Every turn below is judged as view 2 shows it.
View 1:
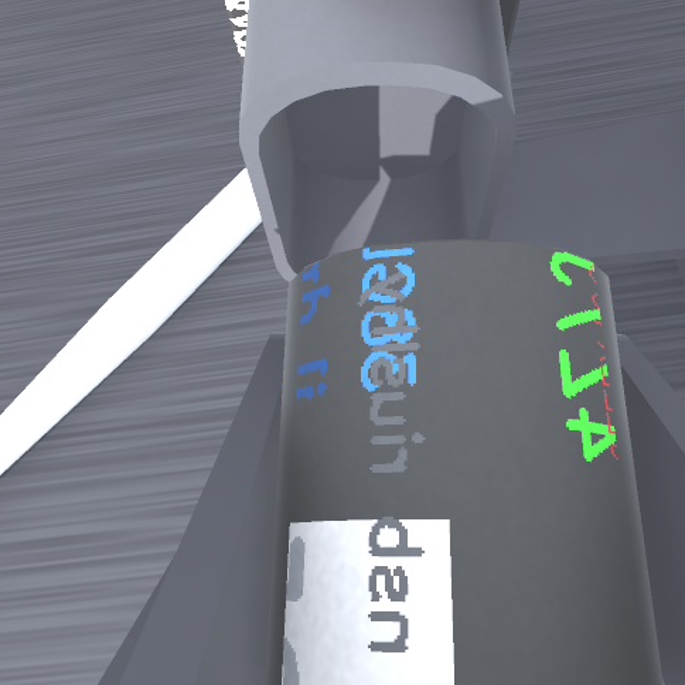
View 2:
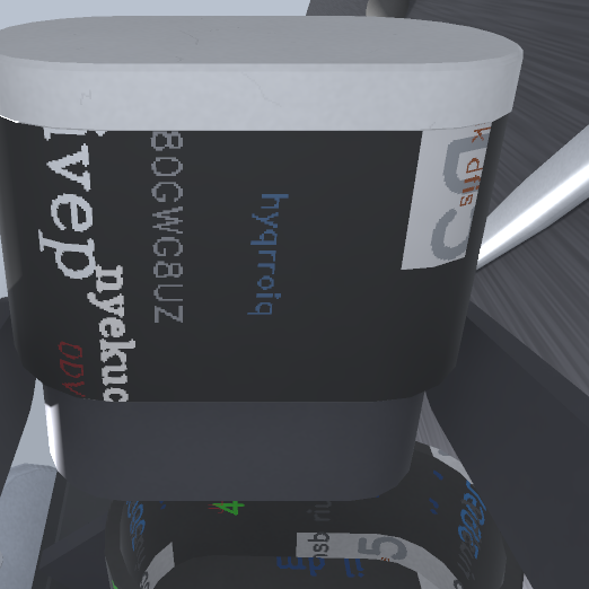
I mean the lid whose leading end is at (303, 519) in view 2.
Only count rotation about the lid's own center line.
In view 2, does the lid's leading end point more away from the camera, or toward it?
Toward
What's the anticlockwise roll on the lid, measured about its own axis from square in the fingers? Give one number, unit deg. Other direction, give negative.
-4
